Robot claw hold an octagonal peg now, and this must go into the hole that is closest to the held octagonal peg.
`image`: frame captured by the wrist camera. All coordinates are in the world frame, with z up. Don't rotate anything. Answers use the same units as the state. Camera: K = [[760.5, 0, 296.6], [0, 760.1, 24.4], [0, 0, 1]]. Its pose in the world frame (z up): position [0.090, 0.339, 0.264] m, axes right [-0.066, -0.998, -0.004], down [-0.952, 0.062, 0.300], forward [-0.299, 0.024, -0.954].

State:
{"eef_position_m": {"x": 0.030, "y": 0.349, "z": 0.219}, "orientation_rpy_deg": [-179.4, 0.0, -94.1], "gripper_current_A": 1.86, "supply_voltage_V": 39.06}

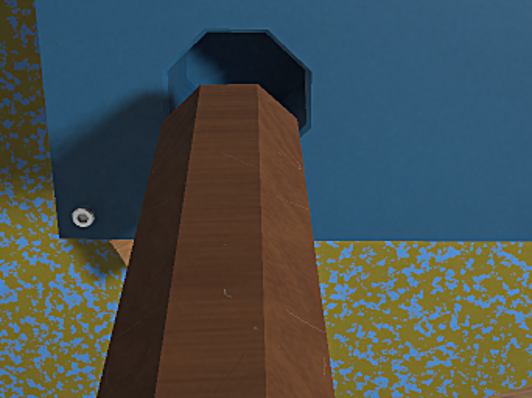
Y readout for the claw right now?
0.349 m
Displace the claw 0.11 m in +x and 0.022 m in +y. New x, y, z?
{"x": 0.140, "y": 0.371, "z": 0.219}
